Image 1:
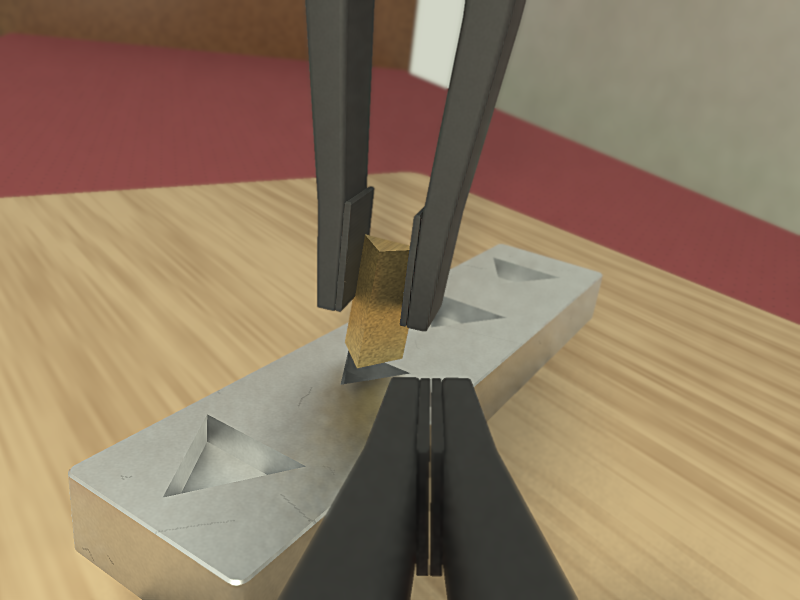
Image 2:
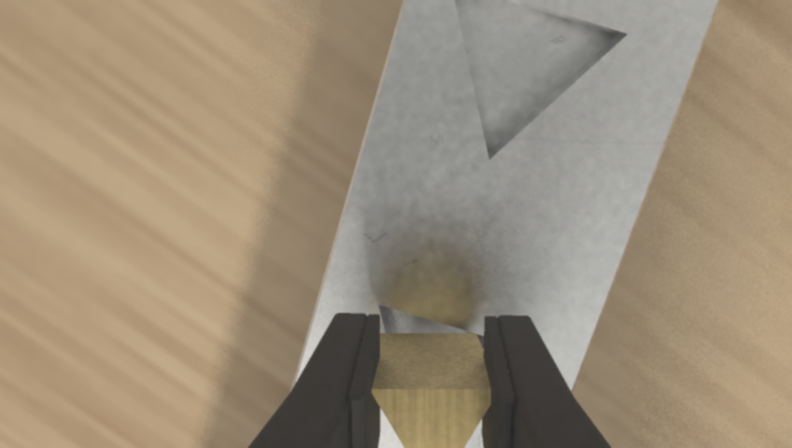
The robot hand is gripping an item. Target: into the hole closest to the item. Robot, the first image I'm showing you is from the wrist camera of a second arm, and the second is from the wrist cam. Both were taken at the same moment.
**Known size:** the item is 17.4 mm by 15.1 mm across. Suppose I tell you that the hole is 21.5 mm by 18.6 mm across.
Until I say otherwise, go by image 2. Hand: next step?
Tilt the item's back end 2° left and 7° away from the camera, pivoting on its tip. Turn it 17° clockwise, as seen from its back end. Then slide it straight in.
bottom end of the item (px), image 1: [368, 356]
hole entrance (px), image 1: [366, 368]
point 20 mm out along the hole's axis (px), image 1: [374, 302]
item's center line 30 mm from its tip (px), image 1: [388, 252]
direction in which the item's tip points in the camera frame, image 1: [-0.19, 0.94, 0.29]
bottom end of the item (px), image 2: [425, 361]
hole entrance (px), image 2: [426, 353]
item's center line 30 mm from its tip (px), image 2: [433, 420]
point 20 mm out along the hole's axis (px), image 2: [424, 401]
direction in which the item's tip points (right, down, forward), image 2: [0.00, -0.10, 1.00]
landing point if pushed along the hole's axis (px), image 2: [426, 353]
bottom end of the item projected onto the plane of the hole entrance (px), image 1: [366, 368]
